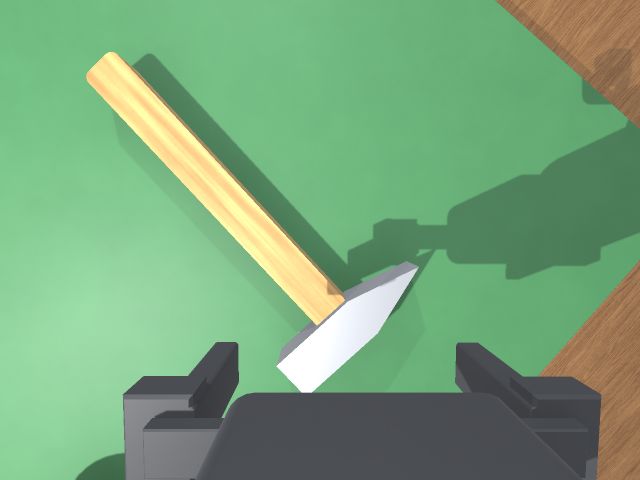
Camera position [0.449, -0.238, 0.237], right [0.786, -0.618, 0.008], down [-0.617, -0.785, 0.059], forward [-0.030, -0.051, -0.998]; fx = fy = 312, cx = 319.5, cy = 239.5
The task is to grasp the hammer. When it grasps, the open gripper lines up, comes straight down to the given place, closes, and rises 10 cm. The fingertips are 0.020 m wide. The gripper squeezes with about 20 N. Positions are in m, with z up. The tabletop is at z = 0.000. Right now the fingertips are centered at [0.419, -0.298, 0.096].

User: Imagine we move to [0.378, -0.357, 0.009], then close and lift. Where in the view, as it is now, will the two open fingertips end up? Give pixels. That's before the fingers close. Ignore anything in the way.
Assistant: [275, 403] and [407, 403]

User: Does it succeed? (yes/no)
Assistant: no

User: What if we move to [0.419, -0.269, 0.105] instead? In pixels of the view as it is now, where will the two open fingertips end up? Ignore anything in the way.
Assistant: [190, 320] and [424, 321]

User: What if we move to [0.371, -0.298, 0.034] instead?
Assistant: [205, 365] and [356, 365]

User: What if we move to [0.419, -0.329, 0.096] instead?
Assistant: [281, 414] and [495, 414]

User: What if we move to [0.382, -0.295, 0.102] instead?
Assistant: [166, 415] and [391, 415]

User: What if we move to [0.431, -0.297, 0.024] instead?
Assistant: [277, 305] and [422, 305]

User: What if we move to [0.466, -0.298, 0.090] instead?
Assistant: [318, 298] and [528, 298]

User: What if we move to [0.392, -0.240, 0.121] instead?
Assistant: [67, 320] and [334, 320]

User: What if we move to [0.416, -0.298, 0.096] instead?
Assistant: [234, 367] and [450, 367]
